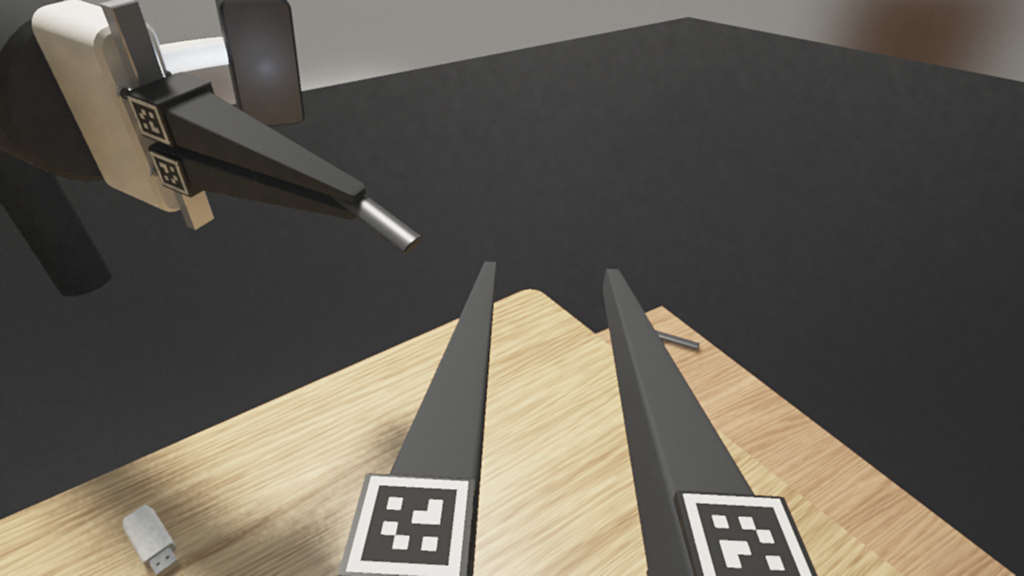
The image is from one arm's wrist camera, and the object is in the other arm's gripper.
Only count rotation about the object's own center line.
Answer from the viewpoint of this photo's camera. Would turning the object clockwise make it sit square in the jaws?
yes

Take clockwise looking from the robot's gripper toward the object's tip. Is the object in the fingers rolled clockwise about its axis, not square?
yes

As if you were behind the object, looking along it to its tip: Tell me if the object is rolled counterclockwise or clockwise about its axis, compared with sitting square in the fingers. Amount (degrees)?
clockwise, 19°

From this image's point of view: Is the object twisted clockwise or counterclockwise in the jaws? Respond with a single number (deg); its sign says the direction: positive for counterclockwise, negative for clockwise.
19

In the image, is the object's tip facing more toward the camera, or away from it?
toward
